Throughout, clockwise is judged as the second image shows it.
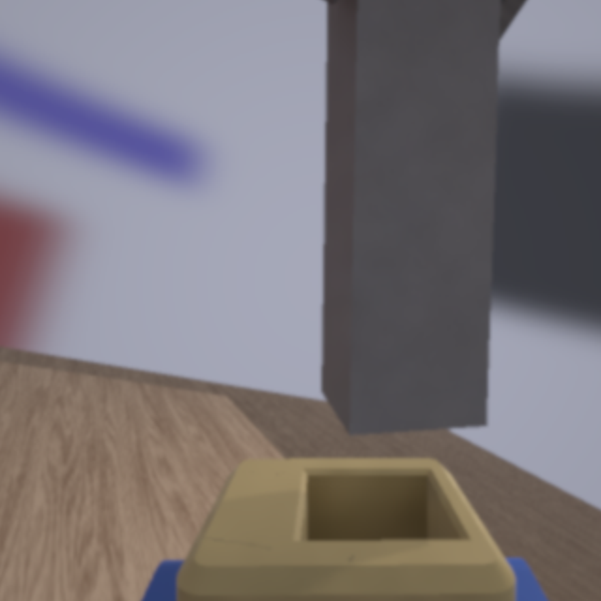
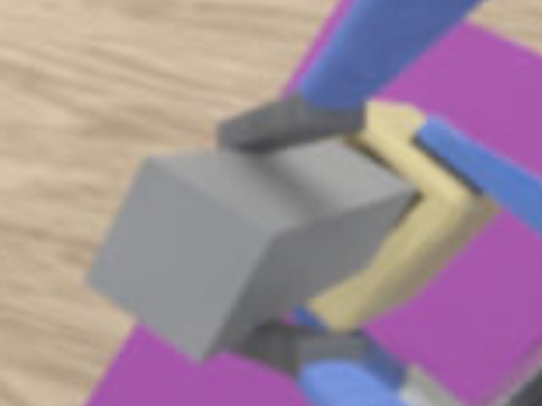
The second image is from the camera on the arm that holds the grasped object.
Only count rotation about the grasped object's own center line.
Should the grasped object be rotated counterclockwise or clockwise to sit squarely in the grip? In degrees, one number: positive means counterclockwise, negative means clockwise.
+31.3
